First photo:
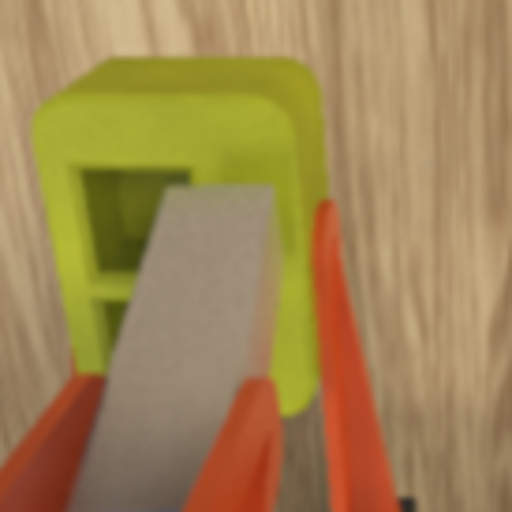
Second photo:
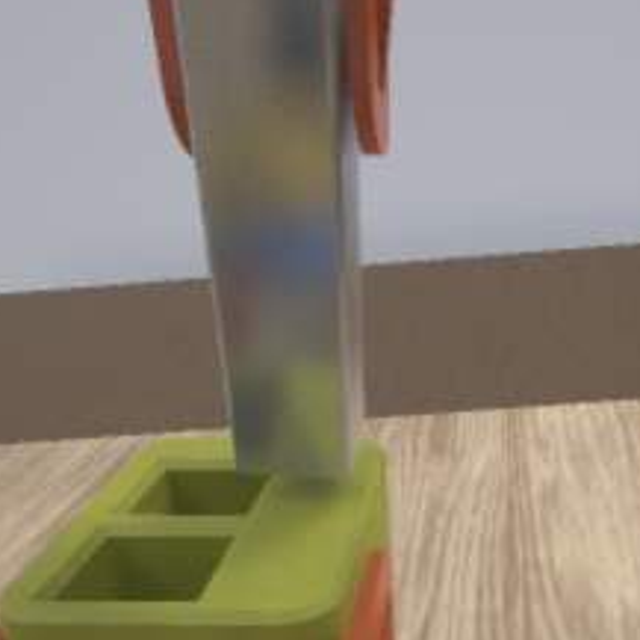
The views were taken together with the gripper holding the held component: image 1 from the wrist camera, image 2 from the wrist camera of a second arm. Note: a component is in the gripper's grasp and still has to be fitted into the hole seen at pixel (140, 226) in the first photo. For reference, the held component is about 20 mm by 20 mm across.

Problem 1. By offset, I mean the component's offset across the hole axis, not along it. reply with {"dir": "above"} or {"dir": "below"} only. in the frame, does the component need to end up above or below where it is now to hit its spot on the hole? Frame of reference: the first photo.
{"dir": "below"}

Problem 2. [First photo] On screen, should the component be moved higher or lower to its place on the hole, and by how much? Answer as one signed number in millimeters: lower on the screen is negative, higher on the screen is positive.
-2.3 mm

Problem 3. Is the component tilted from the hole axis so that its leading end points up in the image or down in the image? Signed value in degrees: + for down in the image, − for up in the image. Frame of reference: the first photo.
-13

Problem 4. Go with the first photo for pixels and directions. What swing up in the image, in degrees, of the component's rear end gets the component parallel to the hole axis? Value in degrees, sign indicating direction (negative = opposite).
13
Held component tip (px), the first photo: [226, 230]
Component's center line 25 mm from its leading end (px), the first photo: [207, 314]
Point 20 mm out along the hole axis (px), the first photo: [105, 267]
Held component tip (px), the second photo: [302, 443]
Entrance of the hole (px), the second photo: [201, 484]
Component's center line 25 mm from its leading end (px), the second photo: [293, 316]
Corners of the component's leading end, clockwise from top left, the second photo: [259, 409], [365, 417], [349, 480], [233, 471]
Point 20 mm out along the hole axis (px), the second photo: [183, 379]
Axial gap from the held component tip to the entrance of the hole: 7.4 mm
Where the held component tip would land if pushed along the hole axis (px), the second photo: [306, 480]
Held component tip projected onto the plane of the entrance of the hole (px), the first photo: [235, 216]
